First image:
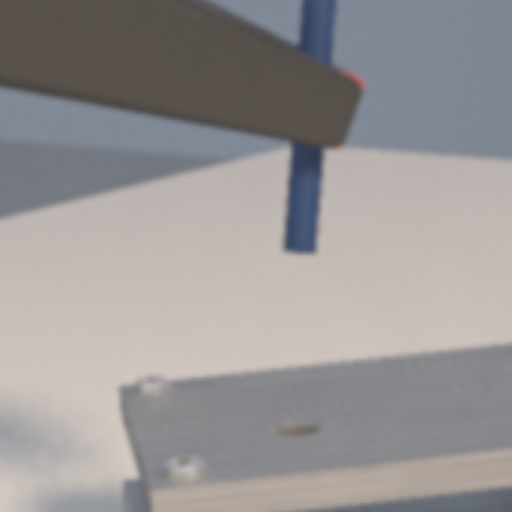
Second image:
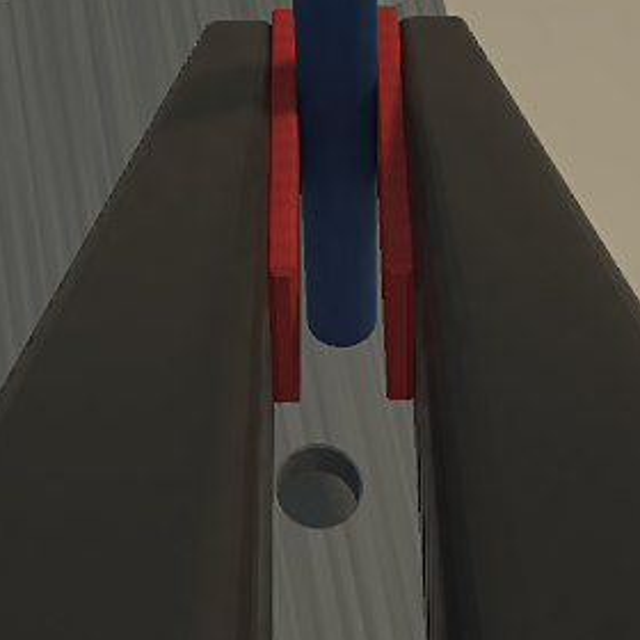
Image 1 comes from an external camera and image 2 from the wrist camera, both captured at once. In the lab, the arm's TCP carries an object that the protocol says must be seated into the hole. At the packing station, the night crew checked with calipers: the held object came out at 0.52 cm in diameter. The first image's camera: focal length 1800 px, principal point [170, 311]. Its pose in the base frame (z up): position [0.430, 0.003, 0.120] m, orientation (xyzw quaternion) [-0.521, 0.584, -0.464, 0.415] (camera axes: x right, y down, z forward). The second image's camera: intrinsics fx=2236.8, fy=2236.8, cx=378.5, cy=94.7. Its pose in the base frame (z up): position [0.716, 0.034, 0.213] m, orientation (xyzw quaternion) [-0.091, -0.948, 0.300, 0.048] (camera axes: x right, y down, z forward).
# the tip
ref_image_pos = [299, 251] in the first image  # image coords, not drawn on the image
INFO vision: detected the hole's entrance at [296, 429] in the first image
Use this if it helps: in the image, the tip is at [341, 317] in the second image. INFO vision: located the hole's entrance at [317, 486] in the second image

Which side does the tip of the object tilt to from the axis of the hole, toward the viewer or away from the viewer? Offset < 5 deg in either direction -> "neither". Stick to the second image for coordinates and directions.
Toward

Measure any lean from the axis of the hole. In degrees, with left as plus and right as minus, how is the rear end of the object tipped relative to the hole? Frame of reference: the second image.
+3°

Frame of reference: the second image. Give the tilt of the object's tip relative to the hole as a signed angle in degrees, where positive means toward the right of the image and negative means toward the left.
+3°

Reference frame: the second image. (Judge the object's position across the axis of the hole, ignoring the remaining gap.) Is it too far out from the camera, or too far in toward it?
Too far out from the camera, 2.4 mm.

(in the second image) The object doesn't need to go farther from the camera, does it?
No, it doesn't.

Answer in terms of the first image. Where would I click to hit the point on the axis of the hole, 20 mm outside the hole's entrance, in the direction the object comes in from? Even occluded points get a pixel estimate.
[288, 306]

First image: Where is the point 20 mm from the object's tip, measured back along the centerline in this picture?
[309, 121]

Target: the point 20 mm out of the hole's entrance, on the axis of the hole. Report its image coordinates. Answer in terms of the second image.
[325, 393]

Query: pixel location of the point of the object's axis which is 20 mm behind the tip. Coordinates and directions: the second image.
[338, 155]

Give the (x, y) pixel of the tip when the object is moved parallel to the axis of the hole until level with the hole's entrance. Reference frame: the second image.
[329, 460]

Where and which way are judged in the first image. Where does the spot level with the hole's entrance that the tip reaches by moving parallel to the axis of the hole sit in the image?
[311, 430]
